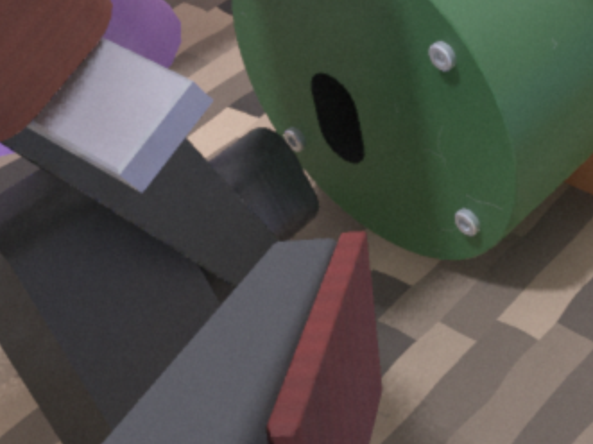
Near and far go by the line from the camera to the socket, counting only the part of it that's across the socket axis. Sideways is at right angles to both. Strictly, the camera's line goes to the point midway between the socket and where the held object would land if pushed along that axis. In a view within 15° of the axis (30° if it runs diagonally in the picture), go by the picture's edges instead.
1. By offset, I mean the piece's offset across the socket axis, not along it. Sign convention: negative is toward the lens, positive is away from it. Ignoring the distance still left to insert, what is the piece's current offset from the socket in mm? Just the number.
-2.1

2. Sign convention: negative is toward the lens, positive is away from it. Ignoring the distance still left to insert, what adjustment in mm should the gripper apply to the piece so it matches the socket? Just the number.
2.1

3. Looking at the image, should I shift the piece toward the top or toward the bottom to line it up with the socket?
Shift it toward the top of the image.

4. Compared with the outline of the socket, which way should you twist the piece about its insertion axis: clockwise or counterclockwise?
Twist it clockwise.

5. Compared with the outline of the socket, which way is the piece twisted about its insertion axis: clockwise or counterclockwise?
It's twisted counterclockwise.

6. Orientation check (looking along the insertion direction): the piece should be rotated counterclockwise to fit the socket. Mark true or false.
False

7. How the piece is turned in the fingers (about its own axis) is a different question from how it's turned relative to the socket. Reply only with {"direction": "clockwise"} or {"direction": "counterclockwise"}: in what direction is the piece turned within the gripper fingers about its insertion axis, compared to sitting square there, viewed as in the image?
{"direction": "counterclockwise"}
